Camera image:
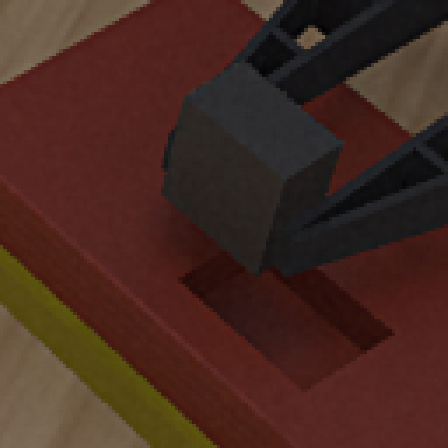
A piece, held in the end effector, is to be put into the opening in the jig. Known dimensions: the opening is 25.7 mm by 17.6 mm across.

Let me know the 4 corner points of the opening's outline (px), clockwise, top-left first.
[177, 279], [267, 224], [395, 333], [304, 391]
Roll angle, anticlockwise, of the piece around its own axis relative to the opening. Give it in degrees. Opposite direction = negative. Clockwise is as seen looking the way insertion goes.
1.7
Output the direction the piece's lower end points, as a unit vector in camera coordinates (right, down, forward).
[0.03, 0.61, 0.79]
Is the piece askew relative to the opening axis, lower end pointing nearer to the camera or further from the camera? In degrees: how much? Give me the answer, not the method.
Further, 1.7°
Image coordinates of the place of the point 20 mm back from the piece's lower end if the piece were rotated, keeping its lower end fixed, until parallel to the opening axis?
[255, 123]
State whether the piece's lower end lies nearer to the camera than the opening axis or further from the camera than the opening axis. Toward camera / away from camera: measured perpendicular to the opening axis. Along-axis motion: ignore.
Further
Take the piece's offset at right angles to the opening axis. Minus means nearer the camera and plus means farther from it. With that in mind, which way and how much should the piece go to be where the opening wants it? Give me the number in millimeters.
-7.1 mm
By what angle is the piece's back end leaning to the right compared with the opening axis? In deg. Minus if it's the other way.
2.4
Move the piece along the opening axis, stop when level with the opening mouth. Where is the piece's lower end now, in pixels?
[227, 256]
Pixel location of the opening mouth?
[285, 305]
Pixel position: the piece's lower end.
[235, 219]
